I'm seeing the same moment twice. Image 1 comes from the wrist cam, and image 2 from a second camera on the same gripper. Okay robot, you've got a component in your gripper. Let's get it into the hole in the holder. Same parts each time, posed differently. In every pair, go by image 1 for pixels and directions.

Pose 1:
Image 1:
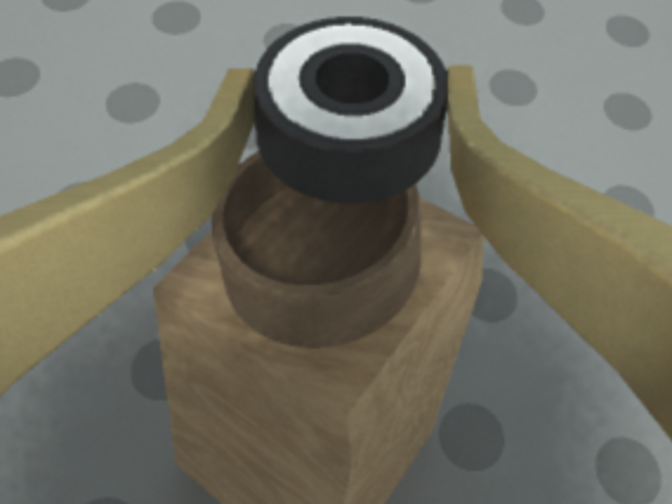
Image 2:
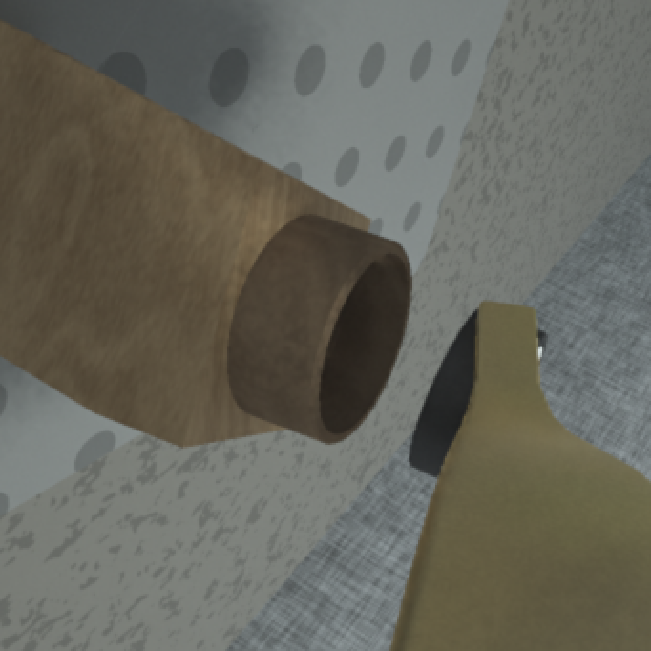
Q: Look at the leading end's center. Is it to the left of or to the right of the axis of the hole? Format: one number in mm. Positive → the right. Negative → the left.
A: 5.8

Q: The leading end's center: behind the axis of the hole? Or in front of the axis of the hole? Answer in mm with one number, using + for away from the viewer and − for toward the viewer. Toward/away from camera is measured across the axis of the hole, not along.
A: 3.0

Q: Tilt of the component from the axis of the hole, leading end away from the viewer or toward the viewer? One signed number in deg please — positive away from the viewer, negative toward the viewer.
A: 1

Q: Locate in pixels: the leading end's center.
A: (349, 129)

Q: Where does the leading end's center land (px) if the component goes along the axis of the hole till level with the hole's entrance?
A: (354, 185)

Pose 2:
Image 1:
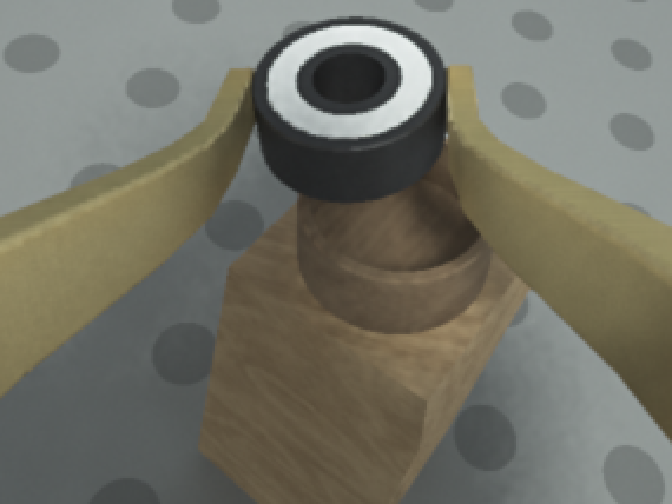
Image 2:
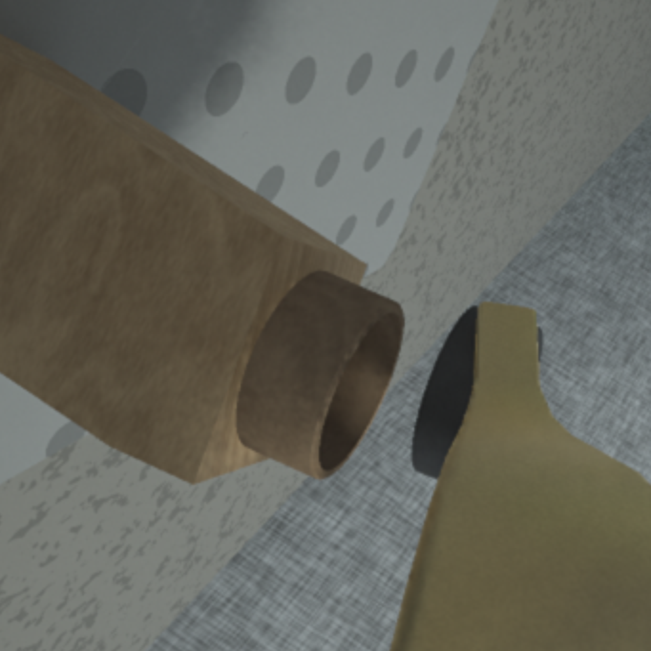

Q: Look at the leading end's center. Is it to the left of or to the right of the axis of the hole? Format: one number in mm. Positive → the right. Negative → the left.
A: -7.5

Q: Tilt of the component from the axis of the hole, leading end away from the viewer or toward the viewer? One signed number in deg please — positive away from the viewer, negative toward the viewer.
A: 1

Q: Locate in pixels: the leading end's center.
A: (353, 129)

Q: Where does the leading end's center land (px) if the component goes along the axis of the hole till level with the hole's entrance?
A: (349, 192)

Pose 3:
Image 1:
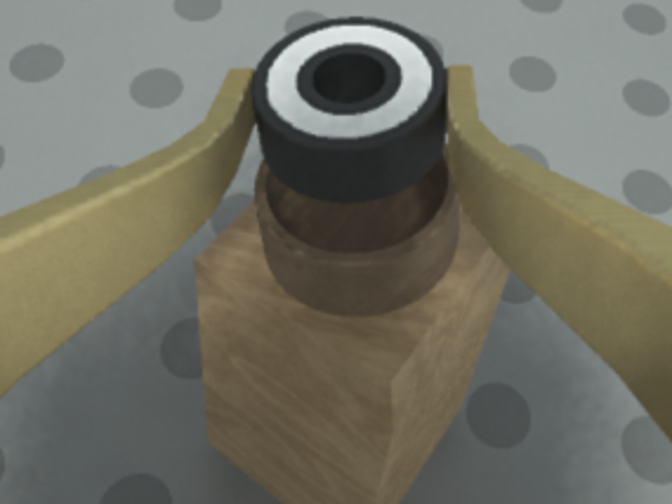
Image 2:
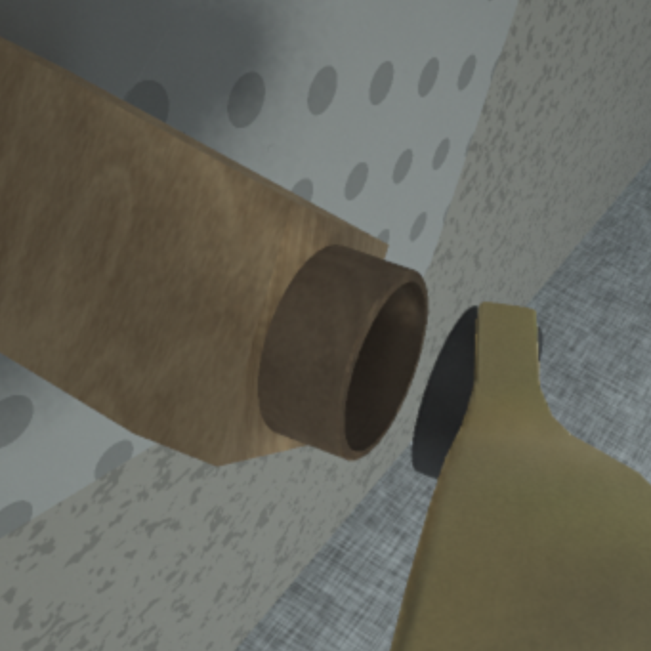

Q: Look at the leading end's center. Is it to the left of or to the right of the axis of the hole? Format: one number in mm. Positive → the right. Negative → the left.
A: 0.0

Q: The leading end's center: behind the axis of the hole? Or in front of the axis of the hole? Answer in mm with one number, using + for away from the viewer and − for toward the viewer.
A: 0.0

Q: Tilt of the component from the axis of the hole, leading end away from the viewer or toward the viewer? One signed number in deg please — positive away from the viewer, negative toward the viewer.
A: 0

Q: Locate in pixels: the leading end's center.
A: (353, 129)

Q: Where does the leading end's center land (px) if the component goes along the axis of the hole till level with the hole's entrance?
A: (357, 177)

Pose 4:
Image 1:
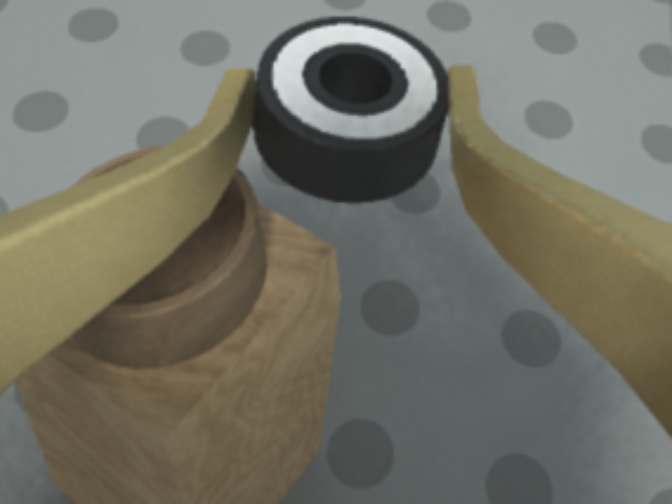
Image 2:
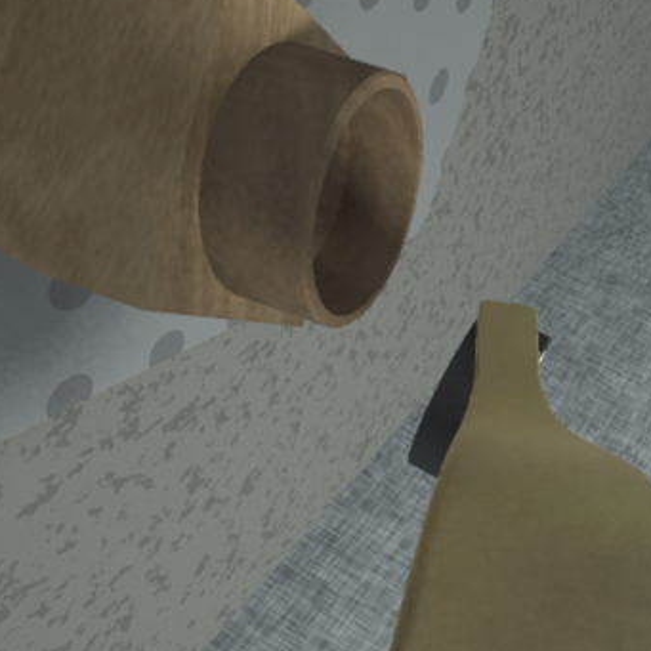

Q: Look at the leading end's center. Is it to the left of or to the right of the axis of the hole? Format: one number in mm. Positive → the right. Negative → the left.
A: 29.1

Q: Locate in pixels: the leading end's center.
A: (346, 129)

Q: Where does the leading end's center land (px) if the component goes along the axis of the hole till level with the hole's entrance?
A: (351, 180)

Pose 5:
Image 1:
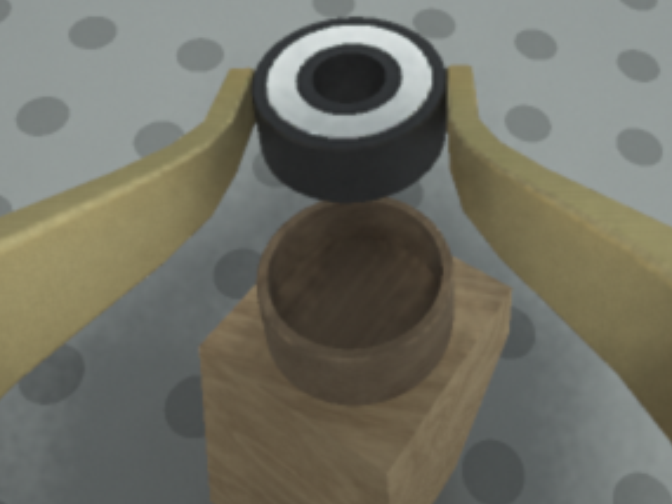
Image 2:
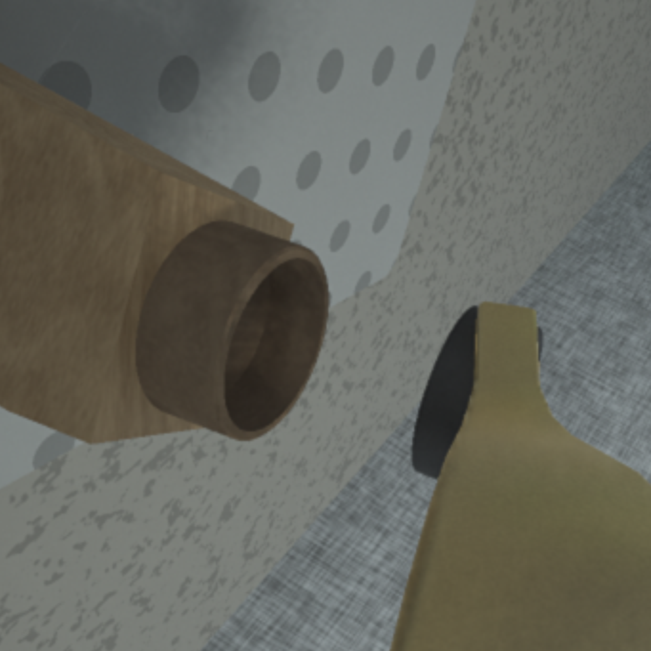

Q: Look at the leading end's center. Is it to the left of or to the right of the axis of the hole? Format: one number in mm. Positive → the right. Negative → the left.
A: 1.5

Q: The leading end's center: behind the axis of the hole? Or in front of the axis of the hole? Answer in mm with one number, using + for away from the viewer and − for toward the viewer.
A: 4.7

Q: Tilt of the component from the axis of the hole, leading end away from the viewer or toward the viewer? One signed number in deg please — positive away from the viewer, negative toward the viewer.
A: 0

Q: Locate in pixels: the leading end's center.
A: (353, 129)

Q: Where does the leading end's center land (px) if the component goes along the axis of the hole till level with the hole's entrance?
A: (362, 243)

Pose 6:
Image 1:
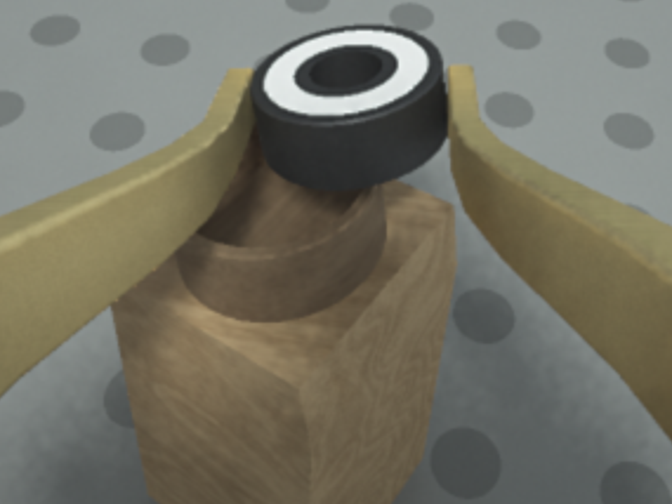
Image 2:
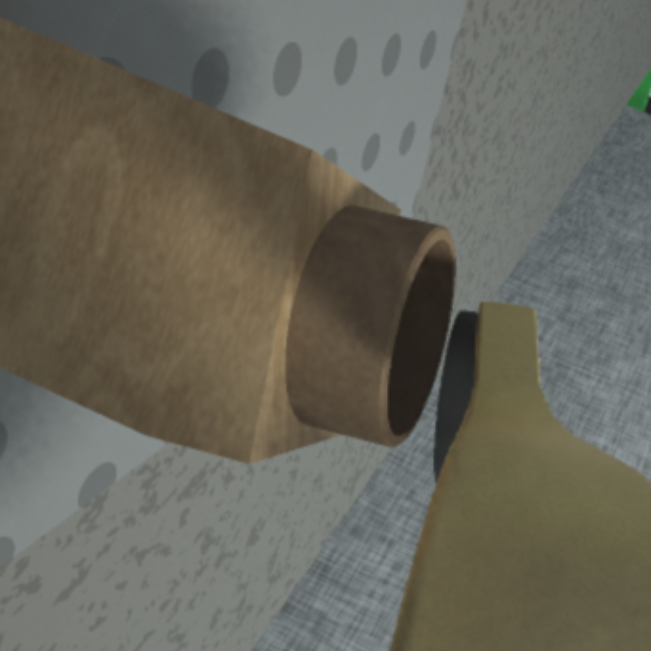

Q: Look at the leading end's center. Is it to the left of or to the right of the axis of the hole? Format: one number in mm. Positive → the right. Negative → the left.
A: 12.5

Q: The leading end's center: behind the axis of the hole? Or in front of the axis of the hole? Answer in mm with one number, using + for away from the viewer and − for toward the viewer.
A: 1.4

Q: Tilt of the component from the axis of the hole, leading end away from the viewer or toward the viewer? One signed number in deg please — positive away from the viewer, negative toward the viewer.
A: -7

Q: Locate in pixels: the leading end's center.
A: (356, 131)

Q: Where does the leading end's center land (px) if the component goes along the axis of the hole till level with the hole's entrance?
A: (358, 151)
